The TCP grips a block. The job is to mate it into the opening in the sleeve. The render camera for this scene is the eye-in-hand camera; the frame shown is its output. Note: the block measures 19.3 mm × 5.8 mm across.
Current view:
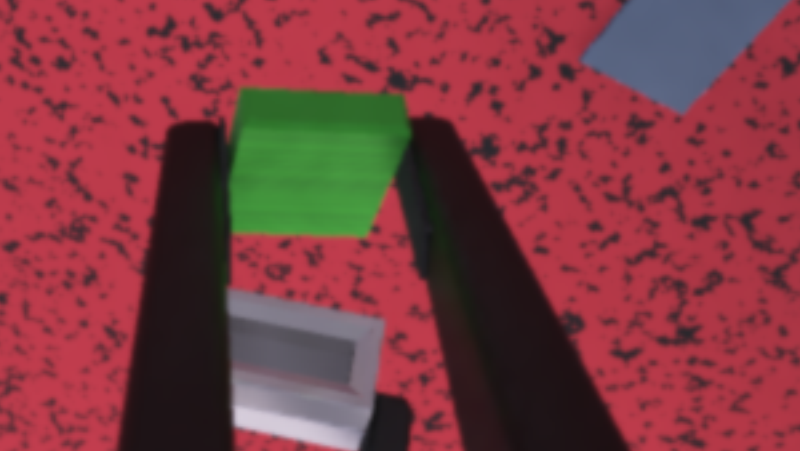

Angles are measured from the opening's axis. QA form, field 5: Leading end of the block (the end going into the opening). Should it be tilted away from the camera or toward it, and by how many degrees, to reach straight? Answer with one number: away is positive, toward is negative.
5°
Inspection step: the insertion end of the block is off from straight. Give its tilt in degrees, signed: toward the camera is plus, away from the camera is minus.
5°
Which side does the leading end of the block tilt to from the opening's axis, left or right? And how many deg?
left, 6°
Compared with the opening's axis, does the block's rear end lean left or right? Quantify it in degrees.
right, 6°
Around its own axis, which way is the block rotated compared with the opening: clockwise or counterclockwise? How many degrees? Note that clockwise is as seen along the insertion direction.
counterclockwise, 14°
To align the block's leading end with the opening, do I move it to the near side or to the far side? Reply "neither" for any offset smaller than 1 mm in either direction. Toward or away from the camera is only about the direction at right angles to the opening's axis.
near side
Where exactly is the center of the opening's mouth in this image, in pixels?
(288, 344)
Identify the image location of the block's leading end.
(289, 218)
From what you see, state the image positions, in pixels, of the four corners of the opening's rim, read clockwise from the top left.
(228, 310), (357, 336), (350, 380), (218, 353)
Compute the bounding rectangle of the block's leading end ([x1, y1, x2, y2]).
[221, 201, 358, 234]
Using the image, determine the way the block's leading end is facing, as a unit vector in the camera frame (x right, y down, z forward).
[-0.14, 0.59, 0.79]
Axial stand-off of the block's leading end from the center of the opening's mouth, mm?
40 mm
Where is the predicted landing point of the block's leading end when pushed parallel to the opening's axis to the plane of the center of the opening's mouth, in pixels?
(274, 329)
